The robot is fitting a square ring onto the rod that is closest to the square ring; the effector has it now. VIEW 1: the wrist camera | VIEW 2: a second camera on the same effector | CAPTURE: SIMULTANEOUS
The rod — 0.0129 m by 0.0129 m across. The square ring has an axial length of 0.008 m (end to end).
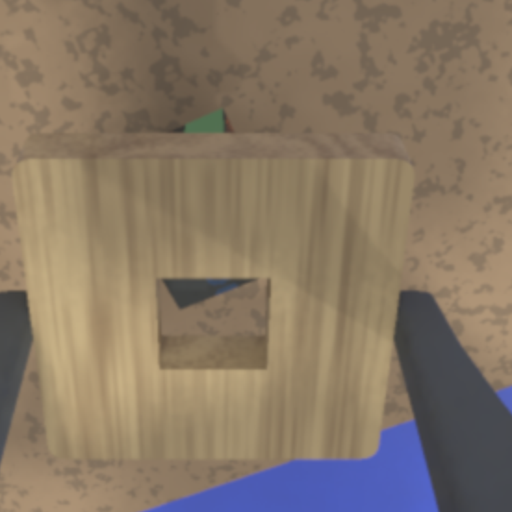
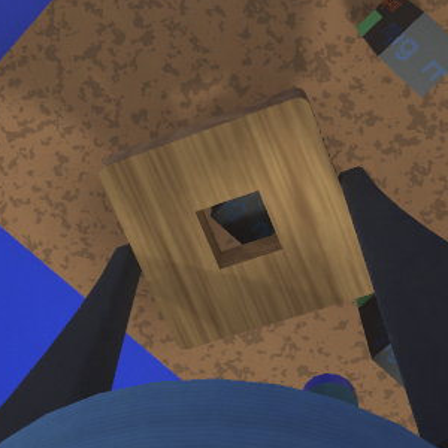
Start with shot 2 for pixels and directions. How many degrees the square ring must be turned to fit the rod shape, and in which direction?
25° counterclockwise

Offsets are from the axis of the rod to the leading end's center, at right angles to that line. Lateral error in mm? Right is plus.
-2.6 mm

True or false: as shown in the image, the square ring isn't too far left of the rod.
False

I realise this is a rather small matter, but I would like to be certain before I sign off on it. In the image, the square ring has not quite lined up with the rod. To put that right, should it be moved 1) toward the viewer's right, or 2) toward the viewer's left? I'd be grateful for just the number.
1

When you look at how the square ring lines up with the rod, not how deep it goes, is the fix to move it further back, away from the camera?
Yes

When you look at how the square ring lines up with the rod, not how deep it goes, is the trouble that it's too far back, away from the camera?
No

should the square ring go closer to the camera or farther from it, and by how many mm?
farther from the camera, 2.3 mm
